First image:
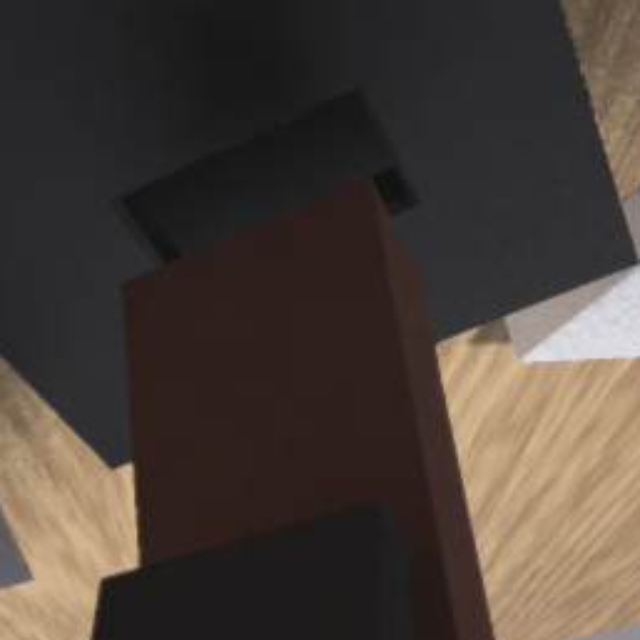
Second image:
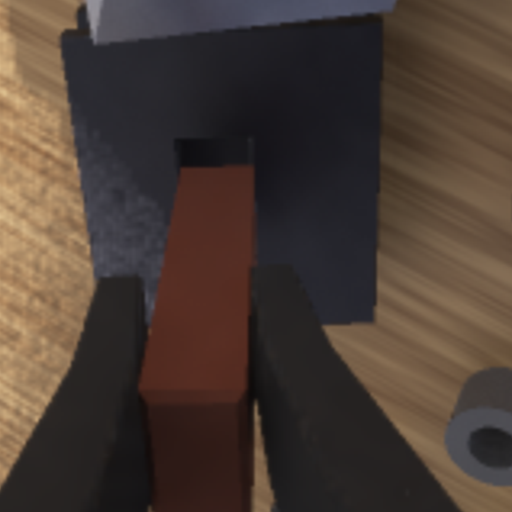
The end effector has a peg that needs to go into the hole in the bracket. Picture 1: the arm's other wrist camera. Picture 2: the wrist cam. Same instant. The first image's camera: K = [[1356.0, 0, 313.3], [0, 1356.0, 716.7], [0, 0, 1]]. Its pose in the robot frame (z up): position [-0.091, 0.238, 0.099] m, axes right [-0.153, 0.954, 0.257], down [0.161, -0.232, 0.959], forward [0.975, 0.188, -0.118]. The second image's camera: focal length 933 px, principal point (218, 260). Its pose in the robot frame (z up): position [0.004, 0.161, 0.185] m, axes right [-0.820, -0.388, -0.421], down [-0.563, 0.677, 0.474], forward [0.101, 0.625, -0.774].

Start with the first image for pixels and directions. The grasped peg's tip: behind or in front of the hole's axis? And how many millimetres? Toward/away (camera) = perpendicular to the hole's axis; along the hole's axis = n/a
In front, 1.2 mm
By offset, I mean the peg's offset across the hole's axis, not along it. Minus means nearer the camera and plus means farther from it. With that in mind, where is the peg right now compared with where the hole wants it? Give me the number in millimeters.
-1.2 mm
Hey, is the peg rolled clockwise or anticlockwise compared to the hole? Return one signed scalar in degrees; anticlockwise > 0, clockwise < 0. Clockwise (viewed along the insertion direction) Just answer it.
-1
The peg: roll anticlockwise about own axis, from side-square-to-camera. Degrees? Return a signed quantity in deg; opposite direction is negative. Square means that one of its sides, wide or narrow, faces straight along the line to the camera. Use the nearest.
+19
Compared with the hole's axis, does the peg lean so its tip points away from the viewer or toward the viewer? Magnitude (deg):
0°
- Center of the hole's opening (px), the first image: (266, 203)
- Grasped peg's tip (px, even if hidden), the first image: (272, 271)
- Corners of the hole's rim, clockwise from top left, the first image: (118, 204), (358, 94), (410, 201), (187, 297)
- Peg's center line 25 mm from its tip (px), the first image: (301, 486)
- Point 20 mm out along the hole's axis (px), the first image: (287, 358)
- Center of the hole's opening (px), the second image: (216, 199)
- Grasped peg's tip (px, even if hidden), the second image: (220, 223)
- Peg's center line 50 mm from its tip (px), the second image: (205, 383)
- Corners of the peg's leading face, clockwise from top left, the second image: (188, 170), (247, 169), (251, 272), (195, 273)
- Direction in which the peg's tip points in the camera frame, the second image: [0.05, -0.50, 0.86]
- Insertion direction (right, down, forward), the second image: [0.05, -0.50, 0.86]
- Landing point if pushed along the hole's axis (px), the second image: (223, 199)
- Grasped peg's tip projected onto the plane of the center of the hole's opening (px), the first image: (261, 194)
